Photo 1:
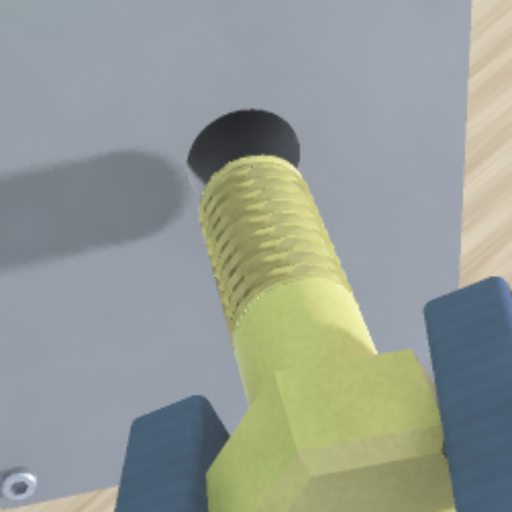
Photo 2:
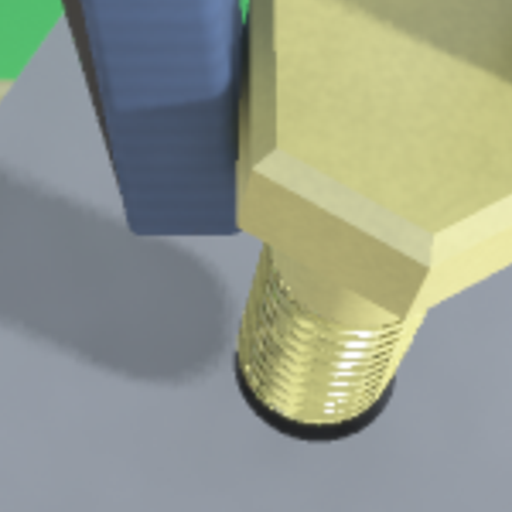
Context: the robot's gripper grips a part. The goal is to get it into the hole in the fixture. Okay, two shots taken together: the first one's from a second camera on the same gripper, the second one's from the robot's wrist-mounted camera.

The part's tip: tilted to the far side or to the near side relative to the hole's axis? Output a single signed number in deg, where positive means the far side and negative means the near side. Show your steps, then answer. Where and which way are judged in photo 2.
Tip at (315, 350)
50 mm back along its center line: (410, 114)
If it were straight, that would be at (418, 103)
The difference has a component of 12.9 px to the near side
At about 11.27 px/mm, that's 12.9 / 11.27 = 1.1 mm
Its rear end leans asin(1.1 / 50) = 1° that way, so its tip points to the far side
Final answer: 1
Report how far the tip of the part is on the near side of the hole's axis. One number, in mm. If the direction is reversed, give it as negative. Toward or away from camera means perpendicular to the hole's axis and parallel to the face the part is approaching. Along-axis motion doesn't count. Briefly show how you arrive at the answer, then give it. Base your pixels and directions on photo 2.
Photo 2: tip at (315, 350), hole at (315, 363)
Photo 1: tip at (252, 200), hole at (244, 160)
Let g be the gap along the axis, d the offset away from photo 2's camera, and s the offset to the right in photo 2
s ≈ -0.5 mm
In photo 2 it looks 1.1 mm out along the axis: 0.4 g + 0.92 d = 1.1
In photo 1 it looks 5.5 mm out along the axis: 0.57 g - 0.81 d + 0.14 s = 5.5
Solving: g = 7.1 mm, d = -1.9 mm
Final answer: 1.9
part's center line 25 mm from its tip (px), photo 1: (294, 324)
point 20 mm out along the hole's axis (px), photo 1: (274, 244)
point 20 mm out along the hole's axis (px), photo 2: (349, 284)
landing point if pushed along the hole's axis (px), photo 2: (304, 377)
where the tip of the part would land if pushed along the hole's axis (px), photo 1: (242, 171)
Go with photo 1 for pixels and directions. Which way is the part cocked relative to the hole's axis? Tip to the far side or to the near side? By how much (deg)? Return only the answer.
1° to the near side
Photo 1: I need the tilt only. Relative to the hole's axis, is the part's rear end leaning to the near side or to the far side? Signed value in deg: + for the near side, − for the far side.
-1
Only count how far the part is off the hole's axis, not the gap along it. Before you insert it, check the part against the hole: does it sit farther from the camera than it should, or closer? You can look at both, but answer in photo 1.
Farther
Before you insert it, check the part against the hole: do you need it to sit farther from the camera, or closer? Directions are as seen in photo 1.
Closer
